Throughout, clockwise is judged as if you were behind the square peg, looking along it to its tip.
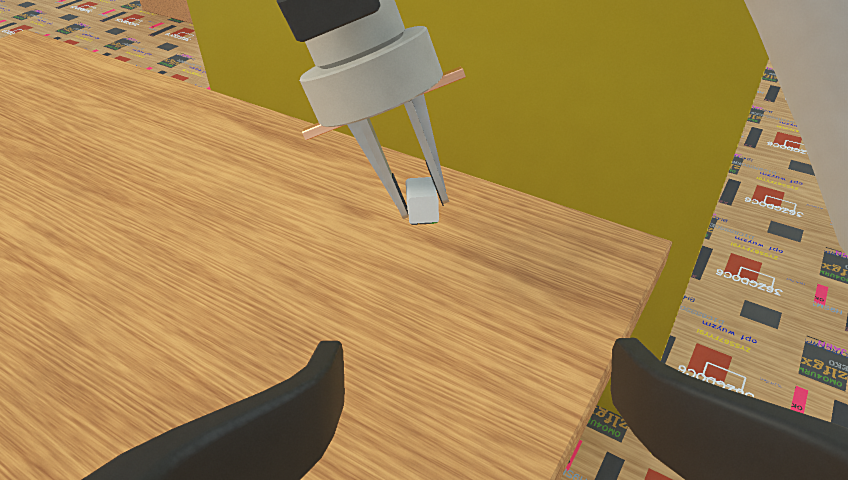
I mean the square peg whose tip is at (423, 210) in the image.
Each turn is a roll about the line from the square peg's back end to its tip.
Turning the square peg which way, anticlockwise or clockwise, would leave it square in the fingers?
Clockwise
